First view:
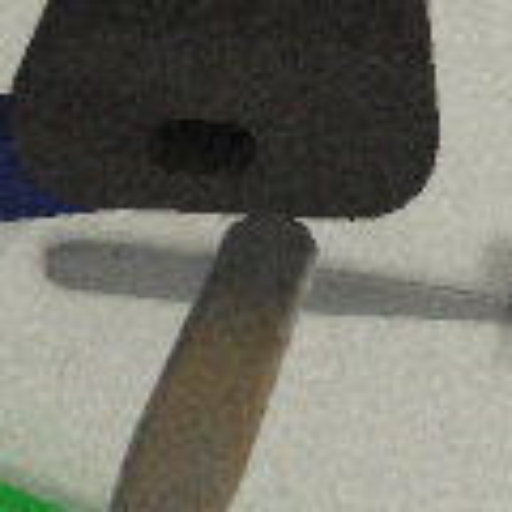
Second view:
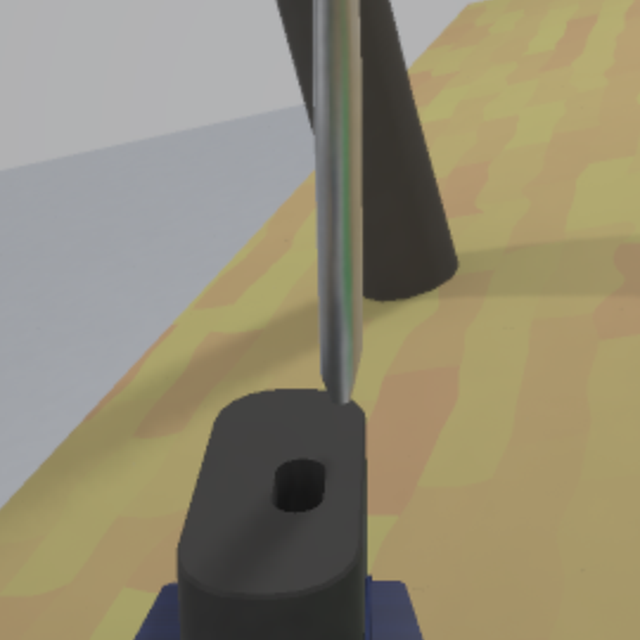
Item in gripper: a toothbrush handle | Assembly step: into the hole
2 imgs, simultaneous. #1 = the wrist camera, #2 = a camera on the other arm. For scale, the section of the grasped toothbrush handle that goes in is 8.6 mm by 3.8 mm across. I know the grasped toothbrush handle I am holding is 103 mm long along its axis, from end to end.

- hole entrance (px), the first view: [201, 147]
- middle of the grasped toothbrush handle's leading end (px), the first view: [279, 226]
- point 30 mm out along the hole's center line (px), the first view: [172, 301]
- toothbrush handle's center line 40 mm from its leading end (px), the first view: [182, 469]
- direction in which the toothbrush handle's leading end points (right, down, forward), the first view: [0.19, -0.24, 0.95]
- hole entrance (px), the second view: [299, 484]
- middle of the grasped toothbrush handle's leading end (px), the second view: [342, 390]
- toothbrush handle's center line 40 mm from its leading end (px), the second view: [336, 37]
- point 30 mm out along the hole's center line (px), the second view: [292, 208]
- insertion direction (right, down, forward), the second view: [0.00, 0.97, 0.25]
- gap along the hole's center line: 6.8 mm
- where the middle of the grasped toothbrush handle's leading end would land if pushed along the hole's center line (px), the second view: [343, 446]
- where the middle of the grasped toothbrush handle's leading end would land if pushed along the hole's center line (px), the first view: [282, 194]
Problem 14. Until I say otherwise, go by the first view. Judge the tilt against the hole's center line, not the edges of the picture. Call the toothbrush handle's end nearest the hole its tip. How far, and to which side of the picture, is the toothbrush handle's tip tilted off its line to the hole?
8° to the right
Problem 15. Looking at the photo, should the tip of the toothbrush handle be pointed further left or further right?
It should be pointed further left.
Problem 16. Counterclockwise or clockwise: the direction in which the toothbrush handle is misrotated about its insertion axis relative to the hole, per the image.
clockwise
